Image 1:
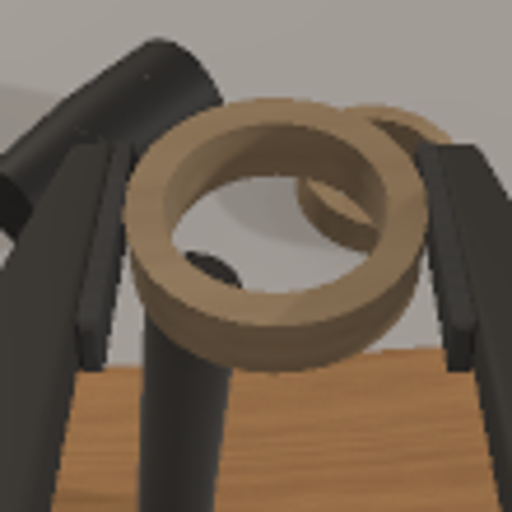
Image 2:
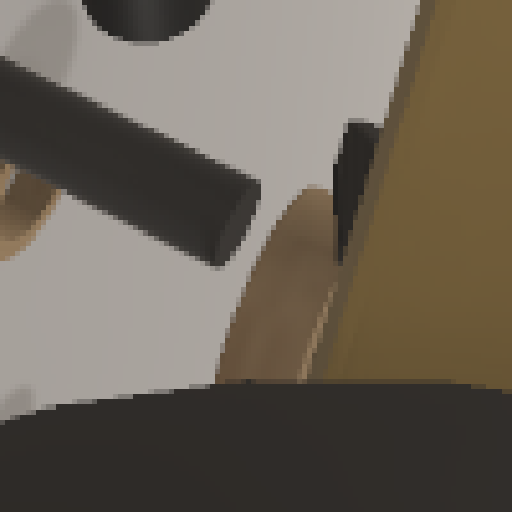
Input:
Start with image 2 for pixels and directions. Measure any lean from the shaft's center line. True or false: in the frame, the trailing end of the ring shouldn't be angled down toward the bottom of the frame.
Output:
False
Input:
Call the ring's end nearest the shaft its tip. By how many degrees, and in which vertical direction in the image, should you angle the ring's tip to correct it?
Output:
5.5° up
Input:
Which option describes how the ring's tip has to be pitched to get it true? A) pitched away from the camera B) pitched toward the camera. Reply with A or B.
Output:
B
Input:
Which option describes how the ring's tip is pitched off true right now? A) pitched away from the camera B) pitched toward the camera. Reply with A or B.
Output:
A
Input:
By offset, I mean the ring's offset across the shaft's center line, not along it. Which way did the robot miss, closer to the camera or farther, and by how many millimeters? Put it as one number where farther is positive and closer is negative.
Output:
+3.0 mm
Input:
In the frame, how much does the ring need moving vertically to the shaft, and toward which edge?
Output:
7.6 mm, toward the top edge
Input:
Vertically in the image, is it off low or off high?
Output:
Low
